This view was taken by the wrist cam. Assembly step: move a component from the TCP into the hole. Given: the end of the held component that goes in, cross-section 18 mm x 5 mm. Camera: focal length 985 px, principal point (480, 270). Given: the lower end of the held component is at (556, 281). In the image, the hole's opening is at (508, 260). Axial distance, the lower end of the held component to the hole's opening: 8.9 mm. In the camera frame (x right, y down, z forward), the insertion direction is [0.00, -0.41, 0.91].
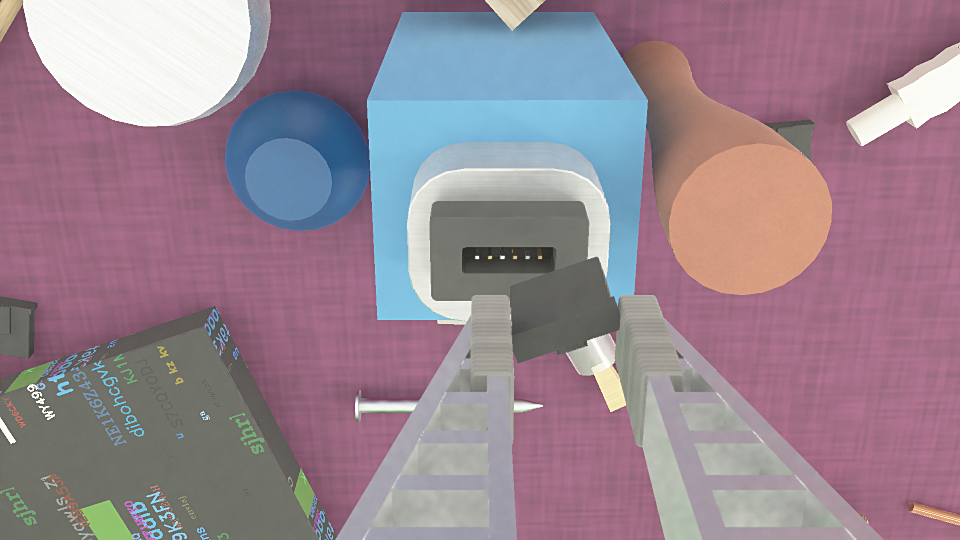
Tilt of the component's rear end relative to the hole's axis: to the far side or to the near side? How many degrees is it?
0°

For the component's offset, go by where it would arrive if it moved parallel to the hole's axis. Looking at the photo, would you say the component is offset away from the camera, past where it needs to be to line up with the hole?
Yes

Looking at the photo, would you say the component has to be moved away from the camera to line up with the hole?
No

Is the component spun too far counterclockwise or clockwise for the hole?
Counterclockwise

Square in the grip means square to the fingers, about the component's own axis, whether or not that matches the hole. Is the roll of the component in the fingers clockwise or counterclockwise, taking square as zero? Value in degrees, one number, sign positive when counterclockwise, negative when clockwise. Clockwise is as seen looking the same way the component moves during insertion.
21

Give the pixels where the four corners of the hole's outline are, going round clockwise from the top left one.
(461, 247), (556, 247), (555, 273), (461, 273)

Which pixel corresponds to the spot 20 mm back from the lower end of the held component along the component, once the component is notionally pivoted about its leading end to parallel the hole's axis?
(565, 330)

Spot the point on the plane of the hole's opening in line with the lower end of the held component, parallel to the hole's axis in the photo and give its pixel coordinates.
(553, 262)

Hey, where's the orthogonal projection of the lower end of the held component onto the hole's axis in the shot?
(510, 279)
